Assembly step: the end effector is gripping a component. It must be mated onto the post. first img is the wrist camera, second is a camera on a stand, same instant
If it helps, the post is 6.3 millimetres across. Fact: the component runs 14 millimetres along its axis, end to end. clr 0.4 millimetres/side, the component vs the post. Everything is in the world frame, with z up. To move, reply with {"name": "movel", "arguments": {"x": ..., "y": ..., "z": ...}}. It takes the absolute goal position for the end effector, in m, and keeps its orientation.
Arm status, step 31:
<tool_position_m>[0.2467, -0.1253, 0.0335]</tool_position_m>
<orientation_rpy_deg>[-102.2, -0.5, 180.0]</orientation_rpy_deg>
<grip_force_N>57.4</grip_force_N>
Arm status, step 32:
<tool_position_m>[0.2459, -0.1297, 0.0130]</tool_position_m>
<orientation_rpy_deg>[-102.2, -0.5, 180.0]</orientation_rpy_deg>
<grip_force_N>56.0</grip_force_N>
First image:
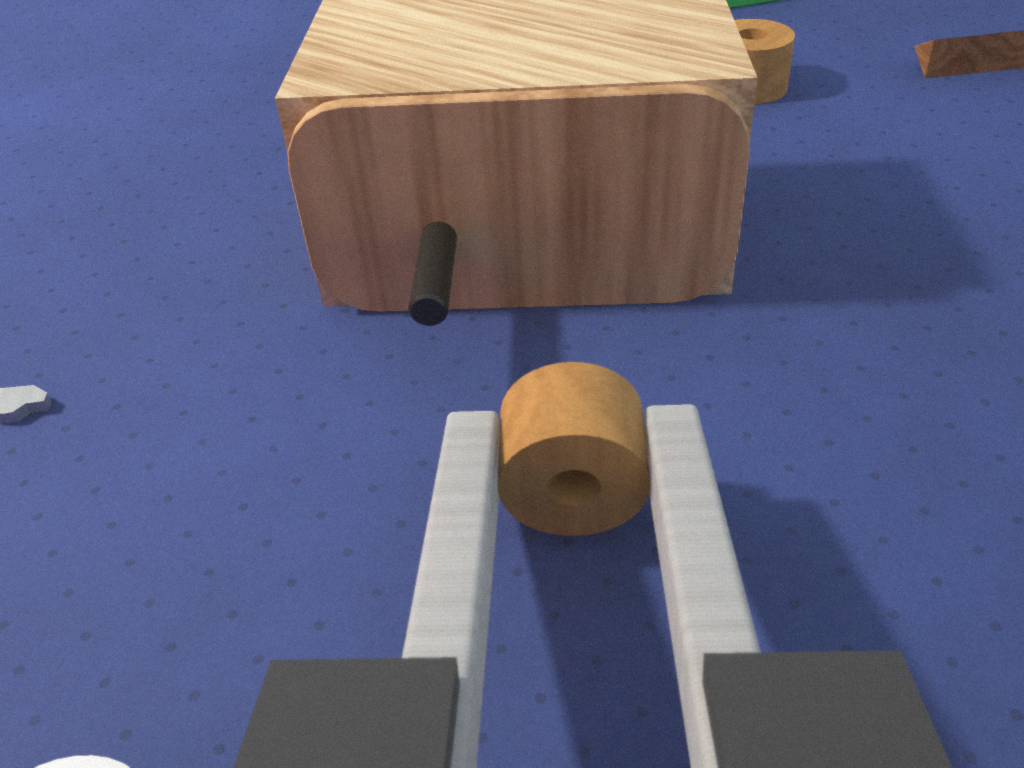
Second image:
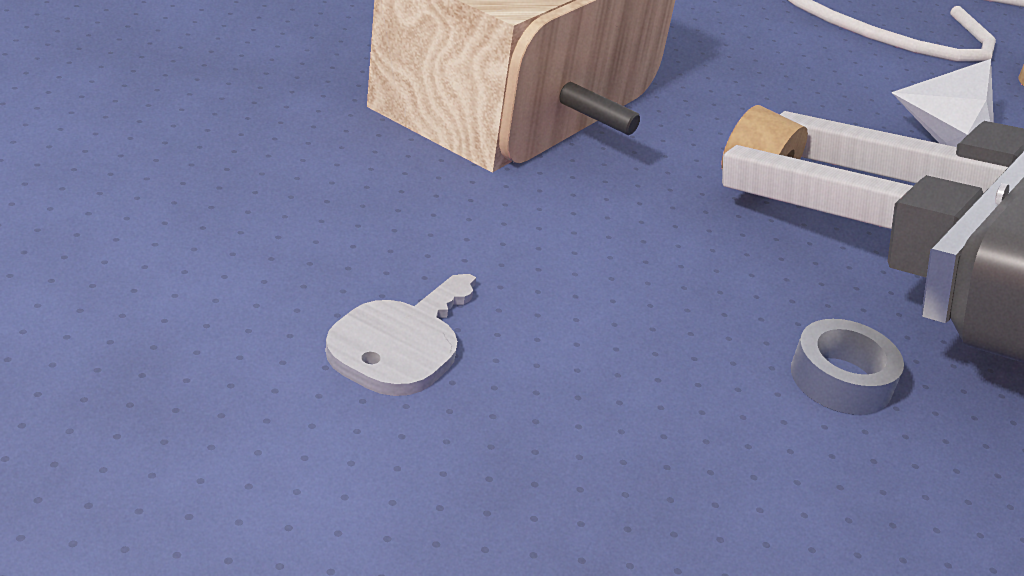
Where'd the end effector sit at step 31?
[0.2467, -0.1253, 0.0335]
